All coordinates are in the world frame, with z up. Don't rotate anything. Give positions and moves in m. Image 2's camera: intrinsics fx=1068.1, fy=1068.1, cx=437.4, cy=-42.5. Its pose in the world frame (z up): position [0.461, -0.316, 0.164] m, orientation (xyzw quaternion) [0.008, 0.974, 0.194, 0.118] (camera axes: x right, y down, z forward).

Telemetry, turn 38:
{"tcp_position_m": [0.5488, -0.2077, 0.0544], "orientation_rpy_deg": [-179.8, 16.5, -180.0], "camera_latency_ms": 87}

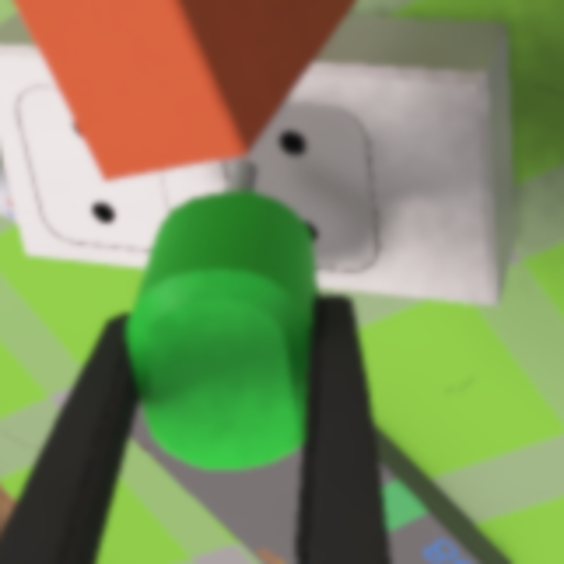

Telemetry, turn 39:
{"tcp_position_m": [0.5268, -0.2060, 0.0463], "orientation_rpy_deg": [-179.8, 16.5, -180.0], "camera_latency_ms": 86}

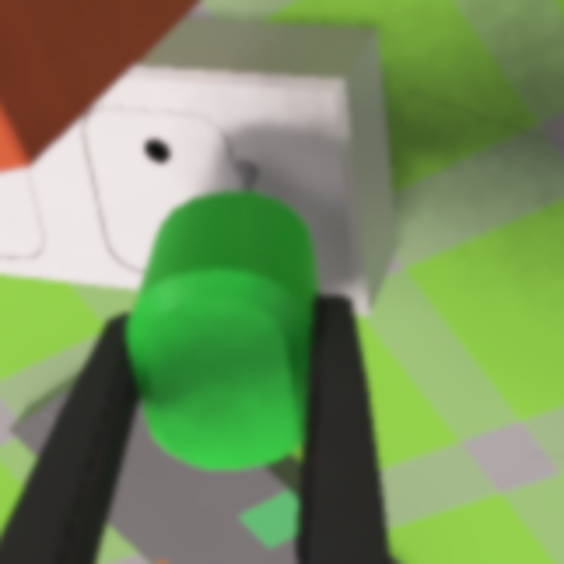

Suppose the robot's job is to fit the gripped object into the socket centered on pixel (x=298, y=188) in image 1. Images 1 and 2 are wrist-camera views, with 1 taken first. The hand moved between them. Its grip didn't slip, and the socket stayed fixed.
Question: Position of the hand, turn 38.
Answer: [0.5488, -0.2077, 0.0544]
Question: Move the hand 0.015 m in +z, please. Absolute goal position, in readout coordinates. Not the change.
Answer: [0.5268, -0.2060, 0.0613]
